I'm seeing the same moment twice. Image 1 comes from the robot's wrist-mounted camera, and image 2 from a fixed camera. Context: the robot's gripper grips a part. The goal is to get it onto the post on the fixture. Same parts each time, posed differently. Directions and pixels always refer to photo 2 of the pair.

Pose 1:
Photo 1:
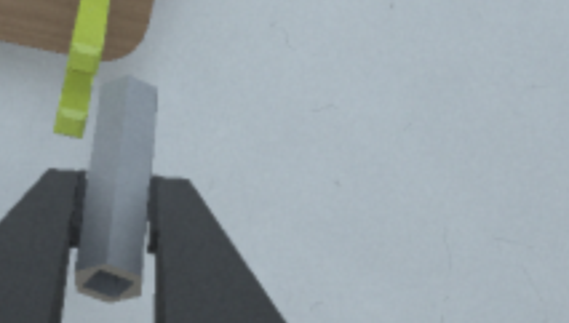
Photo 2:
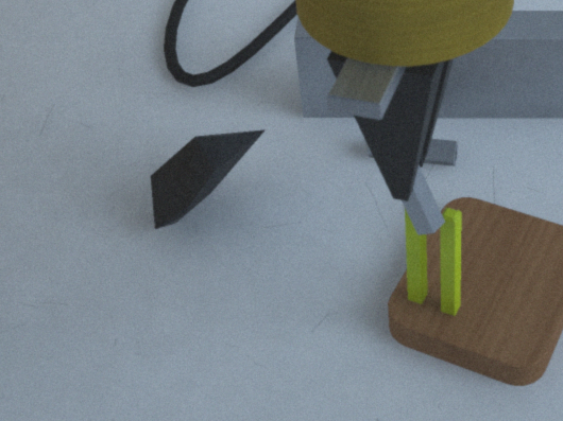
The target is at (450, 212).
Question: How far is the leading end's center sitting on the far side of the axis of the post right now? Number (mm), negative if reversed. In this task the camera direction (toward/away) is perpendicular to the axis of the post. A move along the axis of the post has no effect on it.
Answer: -7.7

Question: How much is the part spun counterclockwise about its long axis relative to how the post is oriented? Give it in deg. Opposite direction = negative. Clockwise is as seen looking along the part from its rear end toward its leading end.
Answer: -18

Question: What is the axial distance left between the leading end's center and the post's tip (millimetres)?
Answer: 2.3 mm

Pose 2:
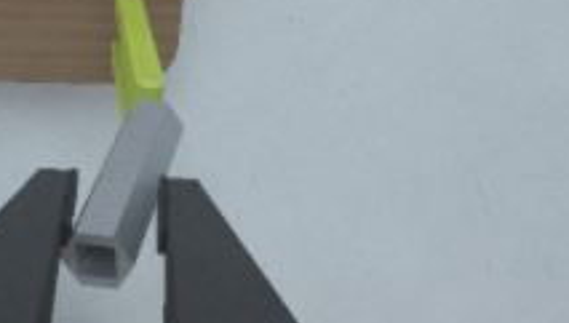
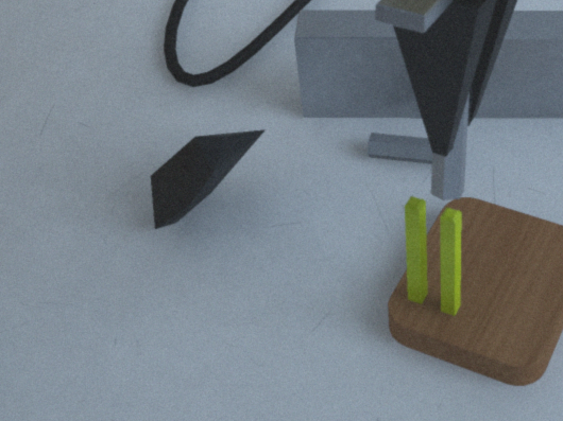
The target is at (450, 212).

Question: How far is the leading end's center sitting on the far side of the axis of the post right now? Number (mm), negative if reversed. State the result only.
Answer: 0.5

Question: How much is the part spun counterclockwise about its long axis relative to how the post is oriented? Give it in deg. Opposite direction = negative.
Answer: 7

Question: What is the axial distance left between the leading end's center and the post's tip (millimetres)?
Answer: 10.0 mm

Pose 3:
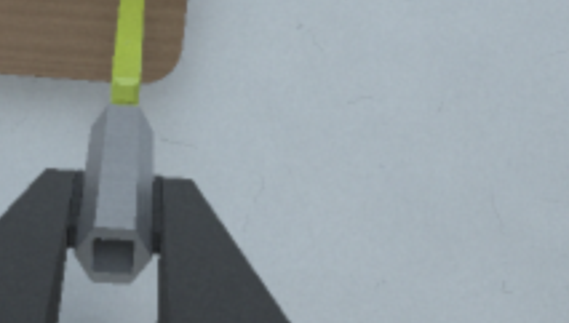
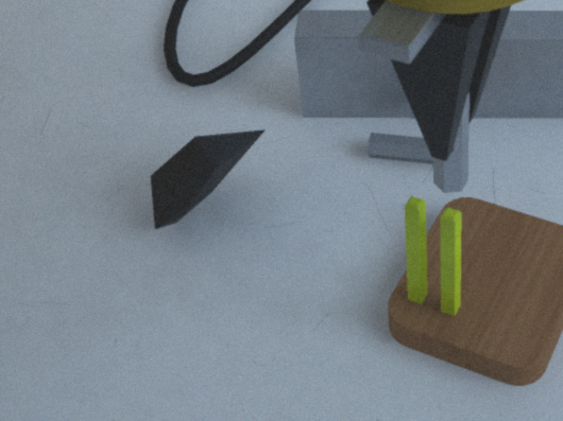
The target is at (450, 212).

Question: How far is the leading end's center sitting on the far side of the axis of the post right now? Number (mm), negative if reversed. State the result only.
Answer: 0.0

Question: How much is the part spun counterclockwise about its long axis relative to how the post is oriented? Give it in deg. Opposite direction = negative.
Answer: 0

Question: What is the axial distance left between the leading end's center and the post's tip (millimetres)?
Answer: 16.3 mm

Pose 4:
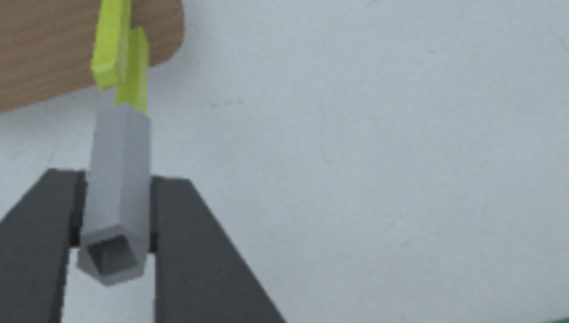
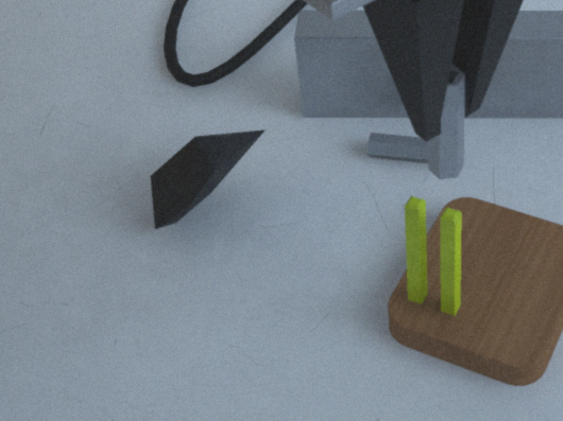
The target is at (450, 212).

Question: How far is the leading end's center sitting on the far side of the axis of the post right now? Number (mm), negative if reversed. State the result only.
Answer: -4.3

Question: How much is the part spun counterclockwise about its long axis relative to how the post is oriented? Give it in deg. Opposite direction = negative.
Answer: 2

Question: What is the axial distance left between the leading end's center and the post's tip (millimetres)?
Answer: 27.6 mm
